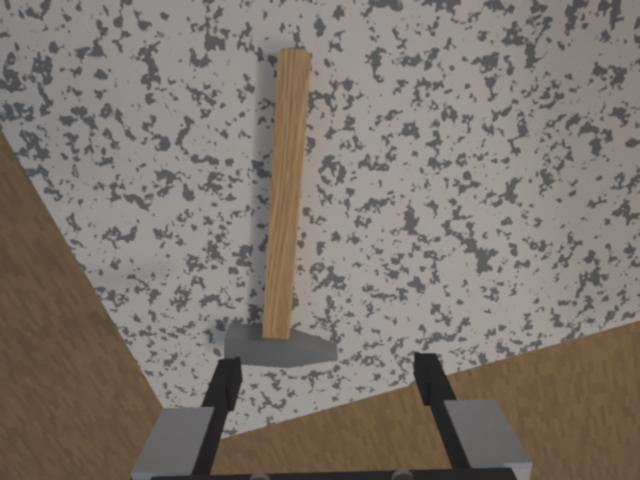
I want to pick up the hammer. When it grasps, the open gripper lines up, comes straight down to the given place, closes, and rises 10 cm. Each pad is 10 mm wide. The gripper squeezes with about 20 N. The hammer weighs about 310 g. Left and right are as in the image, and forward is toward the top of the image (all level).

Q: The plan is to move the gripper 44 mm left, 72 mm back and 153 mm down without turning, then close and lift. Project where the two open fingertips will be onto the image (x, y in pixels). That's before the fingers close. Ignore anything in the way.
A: (226, 324) and (308, 322)

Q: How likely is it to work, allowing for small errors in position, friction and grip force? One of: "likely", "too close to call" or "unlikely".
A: too close to call

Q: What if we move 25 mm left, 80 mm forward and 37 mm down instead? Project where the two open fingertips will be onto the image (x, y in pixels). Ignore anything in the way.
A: (184, 143) and (346, 138)

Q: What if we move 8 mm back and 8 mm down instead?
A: (246, 371) and (407, 367)

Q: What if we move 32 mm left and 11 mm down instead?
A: (166, 350) and (327, 346)

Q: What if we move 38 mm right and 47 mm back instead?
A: (340, 462) and (497, 458)
